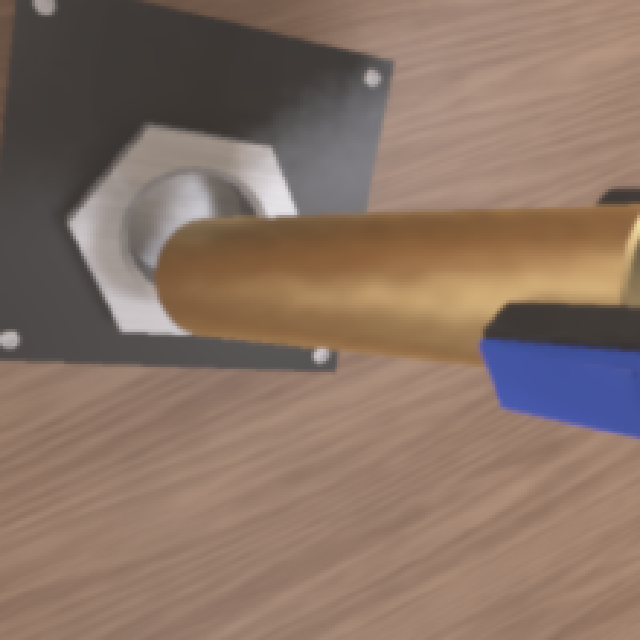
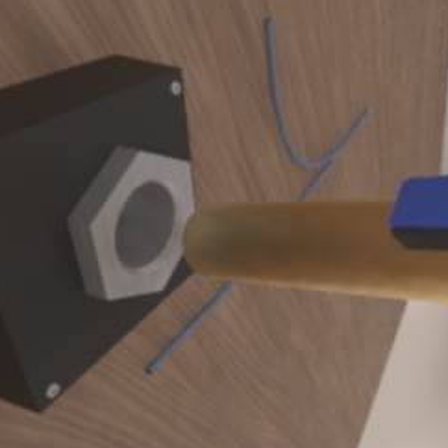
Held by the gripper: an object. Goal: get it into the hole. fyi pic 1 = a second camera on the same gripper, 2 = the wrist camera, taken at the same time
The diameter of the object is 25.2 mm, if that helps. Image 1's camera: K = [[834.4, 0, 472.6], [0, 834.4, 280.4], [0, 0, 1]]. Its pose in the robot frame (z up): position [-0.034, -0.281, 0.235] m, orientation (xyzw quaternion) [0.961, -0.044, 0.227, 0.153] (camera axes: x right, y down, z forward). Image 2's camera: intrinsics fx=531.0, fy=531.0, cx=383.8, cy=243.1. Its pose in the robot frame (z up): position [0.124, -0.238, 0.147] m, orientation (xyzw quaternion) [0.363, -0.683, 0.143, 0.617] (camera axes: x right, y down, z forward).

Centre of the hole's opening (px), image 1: (197, 238)
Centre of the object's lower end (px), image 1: (208, 277)
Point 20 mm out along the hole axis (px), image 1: (213, 259)
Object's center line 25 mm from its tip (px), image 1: (285, 280)
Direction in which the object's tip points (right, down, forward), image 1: [-0.80, -0.03, 0.61]
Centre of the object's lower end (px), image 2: (215, 241)
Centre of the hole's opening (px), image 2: (151, 226)
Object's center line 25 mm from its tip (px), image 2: (264, 242)
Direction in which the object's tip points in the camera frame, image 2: [-0.80, -0.03, 0.61]
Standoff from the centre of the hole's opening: 2.23 cm
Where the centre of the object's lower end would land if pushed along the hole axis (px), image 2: (158, 224)
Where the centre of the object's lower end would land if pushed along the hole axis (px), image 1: (191, 251)
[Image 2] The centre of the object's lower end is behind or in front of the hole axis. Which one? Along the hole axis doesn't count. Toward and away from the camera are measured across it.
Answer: Behind
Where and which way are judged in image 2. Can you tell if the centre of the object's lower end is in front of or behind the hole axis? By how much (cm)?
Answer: 0.33 cm behind
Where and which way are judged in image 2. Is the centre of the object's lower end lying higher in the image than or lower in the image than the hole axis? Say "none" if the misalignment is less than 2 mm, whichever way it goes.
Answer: none
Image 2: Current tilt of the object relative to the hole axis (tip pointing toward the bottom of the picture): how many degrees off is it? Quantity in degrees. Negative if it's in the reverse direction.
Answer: 8
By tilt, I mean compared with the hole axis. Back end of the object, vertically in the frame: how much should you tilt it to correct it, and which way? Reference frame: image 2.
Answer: 8°, down
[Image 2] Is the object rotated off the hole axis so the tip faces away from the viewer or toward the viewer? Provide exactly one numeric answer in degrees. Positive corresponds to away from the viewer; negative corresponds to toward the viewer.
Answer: 27
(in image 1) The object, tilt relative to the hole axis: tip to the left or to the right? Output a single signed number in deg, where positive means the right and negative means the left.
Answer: -27
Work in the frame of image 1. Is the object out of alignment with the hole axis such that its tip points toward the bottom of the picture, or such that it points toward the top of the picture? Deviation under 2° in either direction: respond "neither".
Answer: Down
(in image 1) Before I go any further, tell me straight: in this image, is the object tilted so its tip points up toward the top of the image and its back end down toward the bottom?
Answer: No
